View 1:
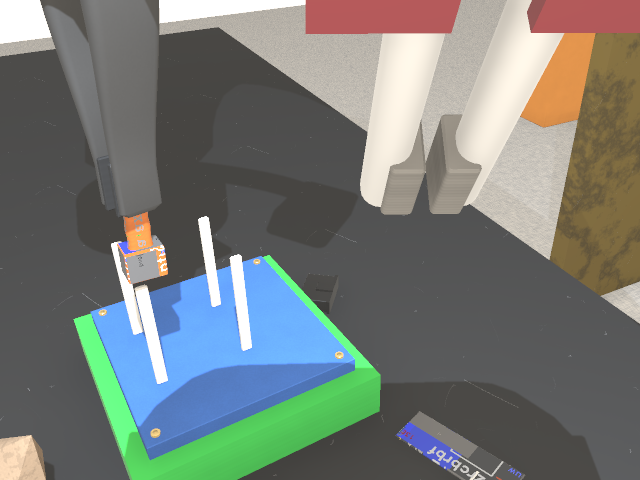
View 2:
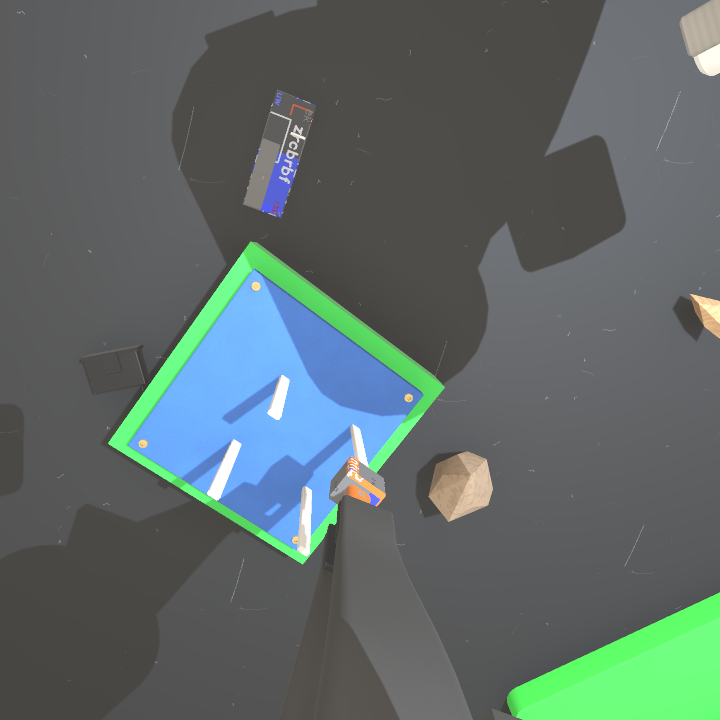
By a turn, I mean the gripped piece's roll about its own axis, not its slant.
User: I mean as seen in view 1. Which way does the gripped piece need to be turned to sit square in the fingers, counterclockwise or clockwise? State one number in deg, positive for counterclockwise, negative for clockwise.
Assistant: 14

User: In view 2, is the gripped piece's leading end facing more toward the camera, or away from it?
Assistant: away
